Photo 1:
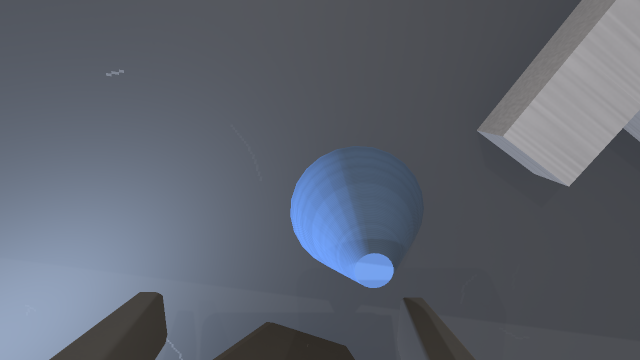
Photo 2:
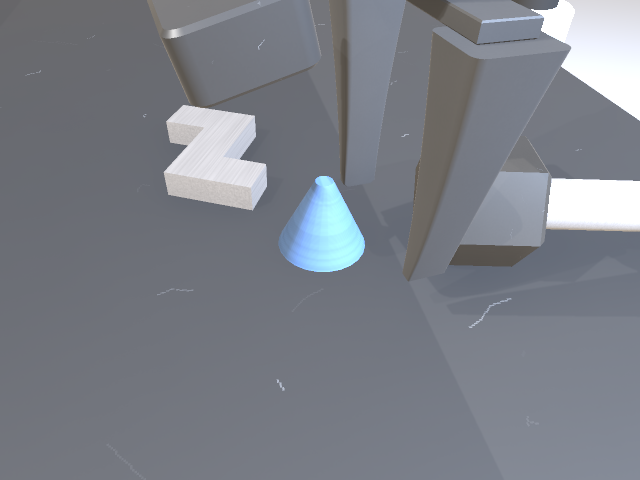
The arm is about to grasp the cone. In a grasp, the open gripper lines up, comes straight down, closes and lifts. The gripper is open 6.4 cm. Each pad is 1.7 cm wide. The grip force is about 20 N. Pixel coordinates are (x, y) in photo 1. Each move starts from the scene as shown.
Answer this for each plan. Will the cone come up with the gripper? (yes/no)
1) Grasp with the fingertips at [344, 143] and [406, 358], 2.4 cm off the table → yes
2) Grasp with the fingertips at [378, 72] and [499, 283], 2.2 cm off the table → no
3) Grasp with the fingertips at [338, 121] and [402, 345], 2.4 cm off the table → yes
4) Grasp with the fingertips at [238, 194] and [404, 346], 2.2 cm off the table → no
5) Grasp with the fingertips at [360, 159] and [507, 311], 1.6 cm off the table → no
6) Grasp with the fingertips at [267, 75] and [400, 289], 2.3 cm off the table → yes
